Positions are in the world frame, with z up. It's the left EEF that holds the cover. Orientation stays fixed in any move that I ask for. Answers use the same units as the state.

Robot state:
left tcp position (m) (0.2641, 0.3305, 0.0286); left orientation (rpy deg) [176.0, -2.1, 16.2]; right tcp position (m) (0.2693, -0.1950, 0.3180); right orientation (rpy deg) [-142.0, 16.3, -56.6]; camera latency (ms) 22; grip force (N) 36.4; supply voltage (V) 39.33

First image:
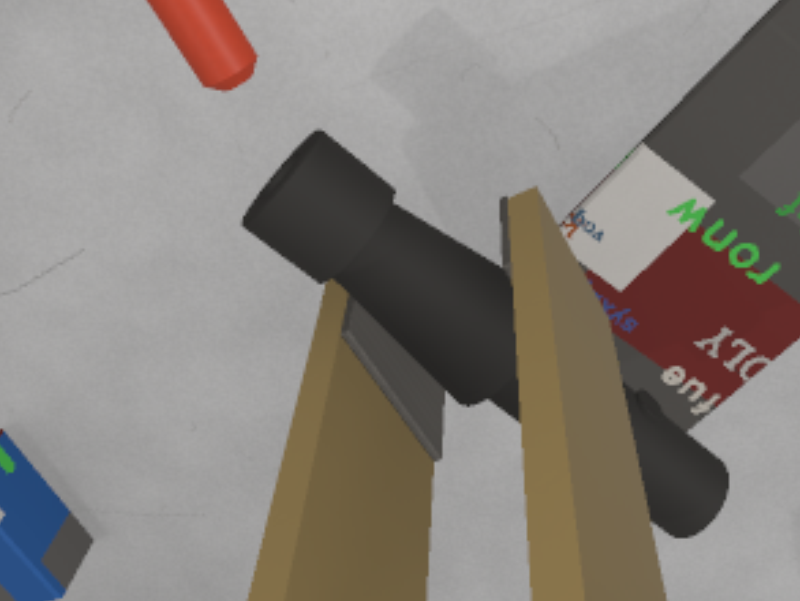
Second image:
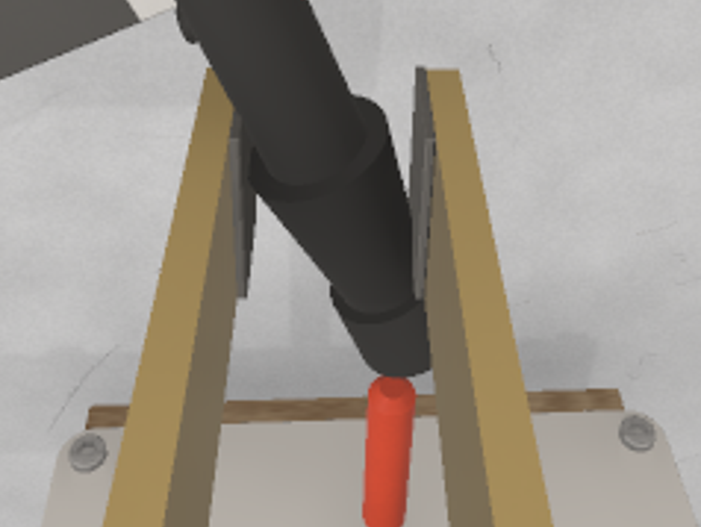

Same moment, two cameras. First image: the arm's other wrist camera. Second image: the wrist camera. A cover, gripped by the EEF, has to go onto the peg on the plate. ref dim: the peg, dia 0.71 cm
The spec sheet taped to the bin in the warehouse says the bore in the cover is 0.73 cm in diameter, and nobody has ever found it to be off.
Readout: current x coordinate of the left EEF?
0.2641 m
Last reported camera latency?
22 ms
